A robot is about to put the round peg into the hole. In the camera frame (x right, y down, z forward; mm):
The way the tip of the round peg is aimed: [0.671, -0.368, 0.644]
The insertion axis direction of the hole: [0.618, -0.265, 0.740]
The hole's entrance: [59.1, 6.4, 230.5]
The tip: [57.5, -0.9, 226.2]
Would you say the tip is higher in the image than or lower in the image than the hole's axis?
Higher
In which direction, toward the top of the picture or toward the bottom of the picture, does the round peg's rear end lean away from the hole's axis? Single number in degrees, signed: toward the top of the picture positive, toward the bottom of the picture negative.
-7
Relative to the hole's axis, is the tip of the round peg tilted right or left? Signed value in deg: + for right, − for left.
+4
